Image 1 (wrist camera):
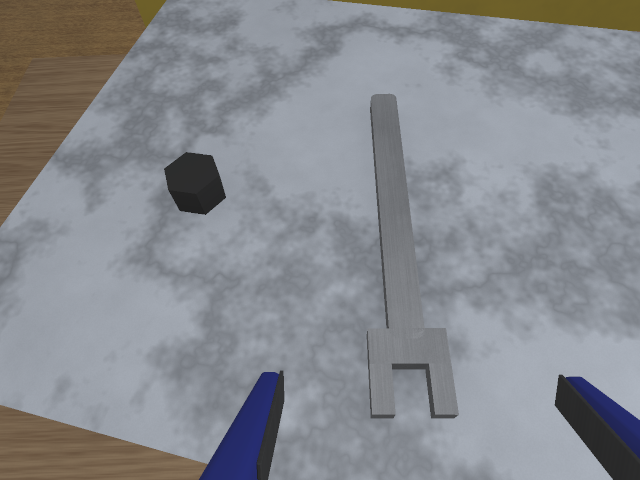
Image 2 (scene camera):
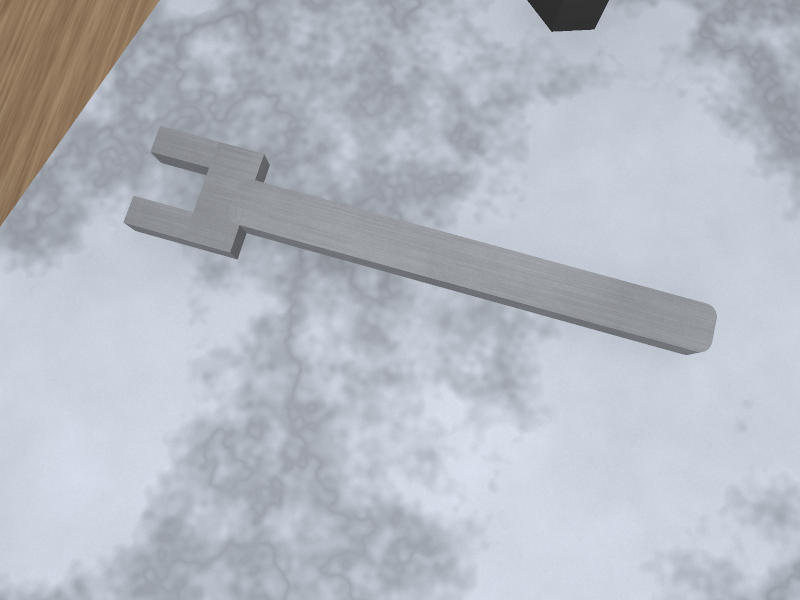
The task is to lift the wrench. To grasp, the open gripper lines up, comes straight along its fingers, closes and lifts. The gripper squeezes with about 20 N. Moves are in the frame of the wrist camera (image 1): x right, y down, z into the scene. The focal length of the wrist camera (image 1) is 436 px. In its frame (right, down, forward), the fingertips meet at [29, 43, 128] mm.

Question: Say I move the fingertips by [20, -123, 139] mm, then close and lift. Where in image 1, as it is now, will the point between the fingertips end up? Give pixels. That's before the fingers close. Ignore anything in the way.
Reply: [399, 110]

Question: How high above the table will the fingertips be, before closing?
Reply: 66 mm

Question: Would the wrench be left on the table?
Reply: Yes.

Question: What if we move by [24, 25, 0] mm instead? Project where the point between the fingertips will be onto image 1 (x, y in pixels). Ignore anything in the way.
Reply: [498, 474]

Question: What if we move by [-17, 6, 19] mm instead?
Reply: [355, 385]

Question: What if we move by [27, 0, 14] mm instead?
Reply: [493, 373]

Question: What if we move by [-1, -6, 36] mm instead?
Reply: [393, 338]

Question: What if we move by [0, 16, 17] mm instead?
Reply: [406, 416]

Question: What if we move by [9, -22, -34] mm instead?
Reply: [495, 339]
